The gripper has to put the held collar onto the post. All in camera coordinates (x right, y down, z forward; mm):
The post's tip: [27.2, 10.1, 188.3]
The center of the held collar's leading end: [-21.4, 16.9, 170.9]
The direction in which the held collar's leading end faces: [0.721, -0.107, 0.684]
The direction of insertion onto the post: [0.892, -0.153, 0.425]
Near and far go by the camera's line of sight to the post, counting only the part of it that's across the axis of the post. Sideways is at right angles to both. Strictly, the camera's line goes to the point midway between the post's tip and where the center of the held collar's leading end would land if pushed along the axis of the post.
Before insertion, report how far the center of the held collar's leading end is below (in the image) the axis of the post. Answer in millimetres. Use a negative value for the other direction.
-2.0

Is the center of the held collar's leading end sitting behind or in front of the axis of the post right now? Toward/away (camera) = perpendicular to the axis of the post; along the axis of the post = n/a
behind

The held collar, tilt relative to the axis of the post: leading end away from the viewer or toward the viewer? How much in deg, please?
away, 18°
